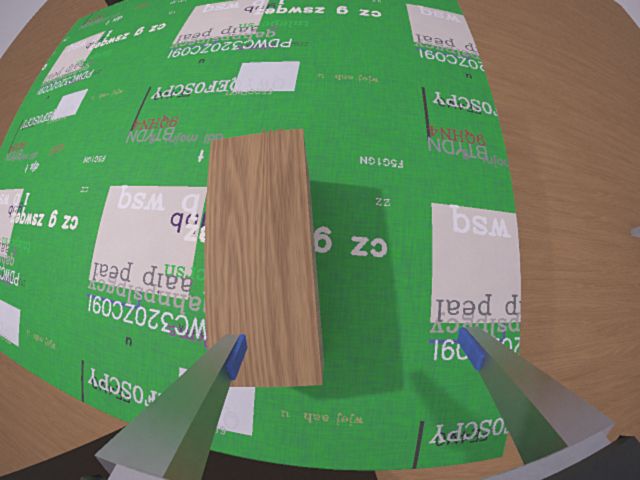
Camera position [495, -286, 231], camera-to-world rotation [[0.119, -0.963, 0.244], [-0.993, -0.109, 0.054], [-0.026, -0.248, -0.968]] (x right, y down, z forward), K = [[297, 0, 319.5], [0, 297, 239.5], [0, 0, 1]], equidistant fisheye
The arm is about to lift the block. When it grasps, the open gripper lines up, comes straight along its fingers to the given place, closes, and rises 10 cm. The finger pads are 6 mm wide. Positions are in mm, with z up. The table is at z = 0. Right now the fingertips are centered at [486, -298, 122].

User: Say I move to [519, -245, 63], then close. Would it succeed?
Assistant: Yes

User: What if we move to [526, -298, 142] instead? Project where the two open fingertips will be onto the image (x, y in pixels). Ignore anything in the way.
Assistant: [248, 222] and [484, 220]

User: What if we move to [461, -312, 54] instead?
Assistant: [296, 376] and [428, 370]
